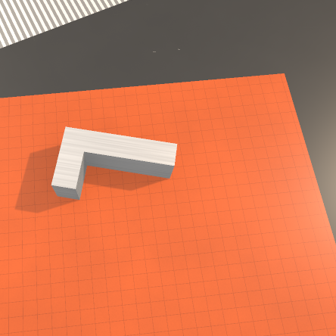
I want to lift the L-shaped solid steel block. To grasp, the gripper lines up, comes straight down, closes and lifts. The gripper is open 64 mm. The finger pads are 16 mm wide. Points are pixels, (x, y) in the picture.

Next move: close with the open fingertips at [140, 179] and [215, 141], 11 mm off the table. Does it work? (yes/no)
no
